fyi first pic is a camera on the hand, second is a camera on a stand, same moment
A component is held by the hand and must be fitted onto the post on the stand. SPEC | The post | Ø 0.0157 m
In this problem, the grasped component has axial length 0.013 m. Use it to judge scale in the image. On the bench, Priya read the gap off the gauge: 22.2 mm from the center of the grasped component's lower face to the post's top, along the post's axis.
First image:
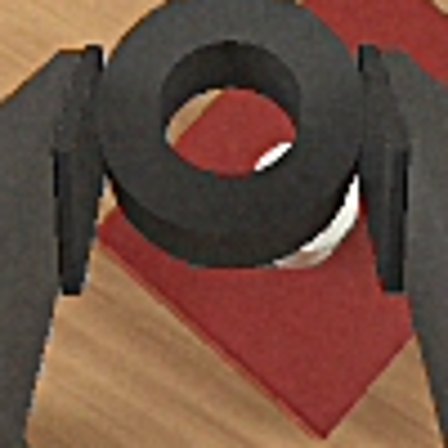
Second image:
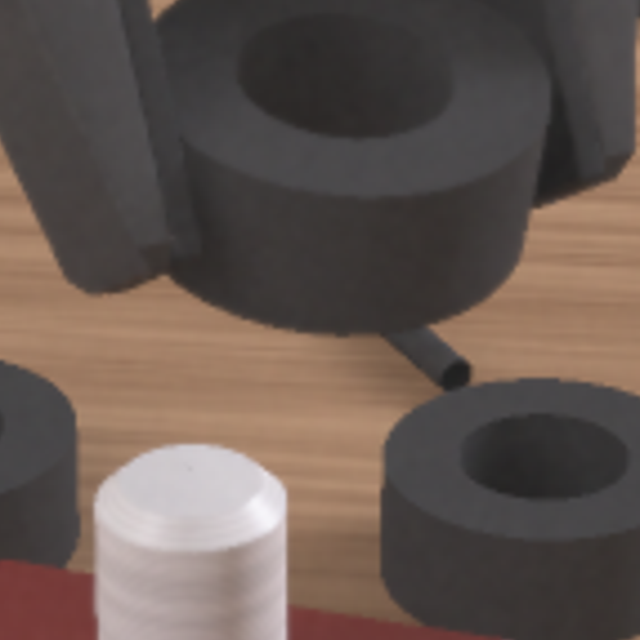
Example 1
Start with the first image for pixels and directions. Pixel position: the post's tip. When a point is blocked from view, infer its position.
(304, 192)
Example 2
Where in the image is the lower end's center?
(230, 149)
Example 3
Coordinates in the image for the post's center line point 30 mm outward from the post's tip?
(324, 148)
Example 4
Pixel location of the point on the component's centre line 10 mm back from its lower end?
(230, 117)
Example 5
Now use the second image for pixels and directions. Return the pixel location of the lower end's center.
(324, 216)
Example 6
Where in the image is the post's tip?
(190, 480)
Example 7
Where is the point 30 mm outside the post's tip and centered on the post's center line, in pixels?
(188, 145)
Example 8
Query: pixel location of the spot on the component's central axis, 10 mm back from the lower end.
(339, 110)
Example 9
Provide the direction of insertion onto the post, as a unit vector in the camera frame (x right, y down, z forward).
[0.05, 0.80, 0.59]
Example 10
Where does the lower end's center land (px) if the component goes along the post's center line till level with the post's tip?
(320, 459)
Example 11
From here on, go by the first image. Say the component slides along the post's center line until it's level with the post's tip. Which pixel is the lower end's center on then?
(226, 182)
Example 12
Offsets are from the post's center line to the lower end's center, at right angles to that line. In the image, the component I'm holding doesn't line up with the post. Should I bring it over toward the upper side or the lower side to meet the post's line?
lower
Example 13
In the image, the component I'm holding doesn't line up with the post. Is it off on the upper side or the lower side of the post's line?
upper
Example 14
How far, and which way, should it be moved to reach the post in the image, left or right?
10.9 mm right
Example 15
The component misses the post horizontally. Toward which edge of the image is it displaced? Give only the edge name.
left
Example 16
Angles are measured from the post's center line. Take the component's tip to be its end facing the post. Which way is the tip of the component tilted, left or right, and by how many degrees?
Right, 2 degrees
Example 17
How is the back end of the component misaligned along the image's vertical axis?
Tilted up
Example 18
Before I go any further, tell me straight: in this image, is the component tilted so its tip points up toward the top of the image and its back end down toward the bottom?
No
